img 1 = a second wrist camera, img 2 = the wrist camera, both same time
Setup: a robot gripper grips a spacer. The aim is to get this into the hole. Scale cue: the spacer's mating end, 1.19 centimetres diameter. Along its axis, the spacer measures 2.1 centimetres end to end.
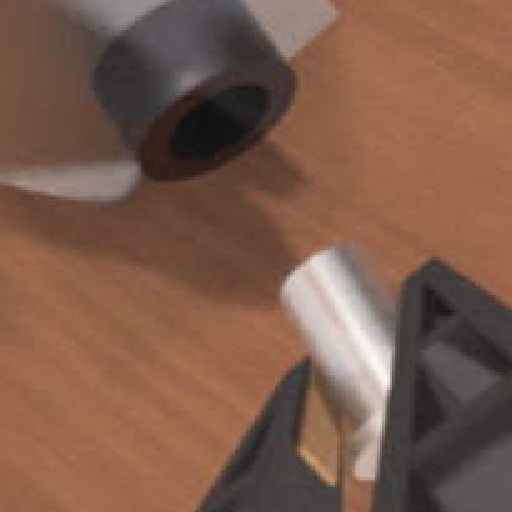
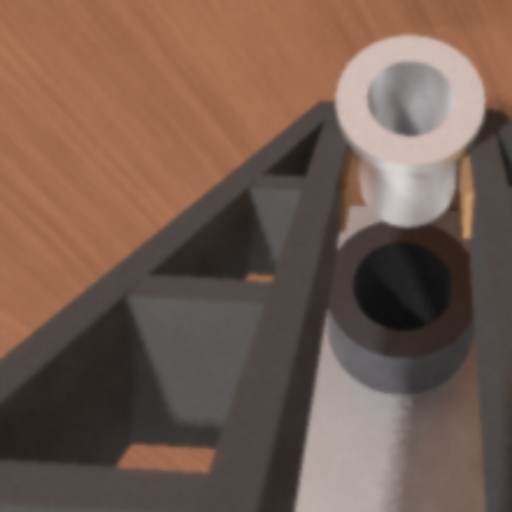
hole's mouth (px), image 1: (219, 123)
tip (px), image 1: (326, 277)
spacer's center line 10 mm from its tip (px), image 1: (368, 347)
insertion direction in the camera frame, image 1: [-0.54, -0.77, 0.33]
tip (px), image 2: (407, 181)
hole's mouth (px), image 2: (402, 284)
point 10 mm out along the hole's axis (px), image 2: (404, 246)
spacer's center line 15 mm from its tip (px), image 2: (409, 125)
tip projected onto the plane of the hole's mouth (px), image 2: (402, 277)
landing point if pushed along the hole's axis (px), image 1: (224, 125)
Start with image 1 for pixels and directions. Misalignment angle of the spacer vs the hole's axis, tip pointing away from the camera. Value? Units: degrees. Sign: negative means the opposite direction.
10.1
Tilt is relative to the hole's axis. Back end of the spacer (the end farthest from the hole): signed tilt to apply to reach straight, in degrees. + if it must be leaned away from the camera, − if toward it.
10.1°
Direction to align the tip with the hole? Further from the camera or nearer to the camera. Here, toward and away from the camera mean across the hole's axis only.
nearer
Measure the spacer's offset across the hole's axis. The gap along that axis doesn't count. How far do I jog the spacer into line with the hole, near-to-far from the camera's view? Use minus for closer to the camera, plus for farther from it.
-1.2 mm
